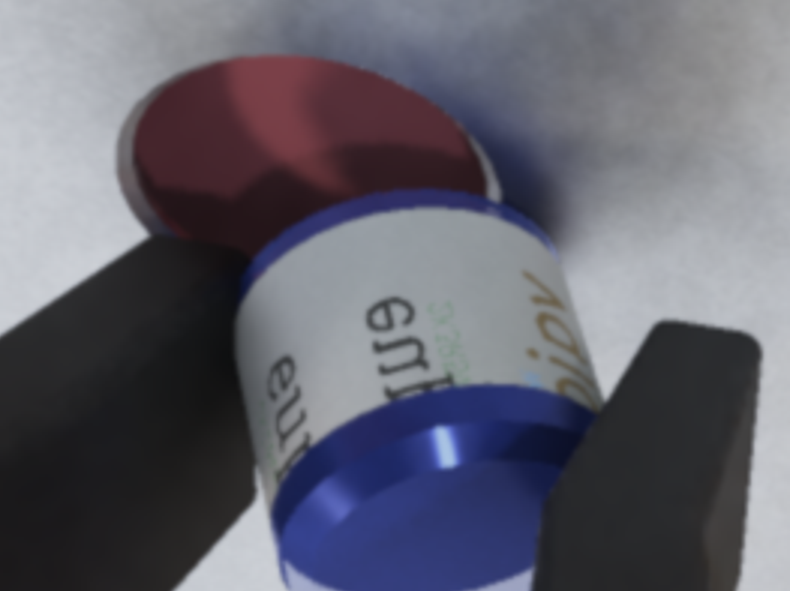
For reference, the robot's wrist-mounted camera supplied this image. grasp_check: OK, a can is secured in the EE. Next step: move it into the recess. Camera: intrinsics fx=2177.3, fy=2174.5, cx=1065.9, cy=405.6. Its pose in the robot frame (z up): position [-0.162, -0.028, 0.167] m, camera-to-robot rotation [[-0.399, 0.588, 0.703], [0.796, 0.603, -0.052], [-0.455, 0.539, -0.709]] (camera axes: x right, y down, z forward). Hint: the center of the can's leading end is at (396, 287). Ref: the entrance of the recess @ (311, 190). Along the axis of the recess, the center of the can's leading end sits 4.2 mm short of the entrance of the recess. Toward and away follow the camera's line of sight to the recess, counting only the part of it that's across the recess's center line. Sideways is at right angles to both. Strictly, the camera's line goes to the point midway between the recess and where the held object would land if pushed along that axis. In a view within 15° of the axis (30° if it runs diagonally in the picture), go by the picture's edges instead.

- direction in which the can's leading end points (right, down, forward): [-0.36, -0.76, 0.55]
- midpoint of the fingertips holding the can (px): (447, 417)
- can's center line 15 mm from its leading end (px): (432, 426)
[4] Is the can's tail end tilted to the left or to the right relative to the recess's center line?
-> right
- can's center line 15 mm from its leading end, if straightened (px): (374, 432)
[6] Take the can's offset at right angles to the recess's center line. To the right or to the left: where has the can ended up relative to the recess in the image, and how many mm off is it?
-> To the right, 7.7 mm
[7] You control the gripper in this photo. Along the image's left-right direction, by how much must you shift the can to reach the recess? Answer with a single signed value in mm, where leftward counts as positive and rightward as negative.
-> +7.7 mm
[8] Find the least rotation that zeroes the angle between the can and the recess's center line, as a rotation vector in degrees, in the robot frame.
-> [16, 4, -3]
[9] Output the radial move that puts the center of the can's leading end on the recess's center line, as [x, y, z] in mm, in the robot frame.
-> [-4.6, -6.5, 4.5]
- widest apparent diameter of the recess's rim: 362 px
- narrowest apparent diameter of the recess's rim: 230 px
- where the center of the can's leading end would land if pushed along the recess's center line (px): (402, 249)
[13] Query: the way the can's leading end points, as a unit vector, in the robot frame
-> [0.08, -0.77, -0.63]
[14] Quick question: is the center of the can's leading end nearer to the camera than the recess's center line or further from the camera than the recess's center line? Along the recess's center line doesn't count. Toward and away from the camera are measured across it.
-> further
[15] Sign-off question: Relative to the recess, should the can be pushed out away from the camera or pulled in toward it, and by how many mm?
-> In toward the camera, 5.1 mm
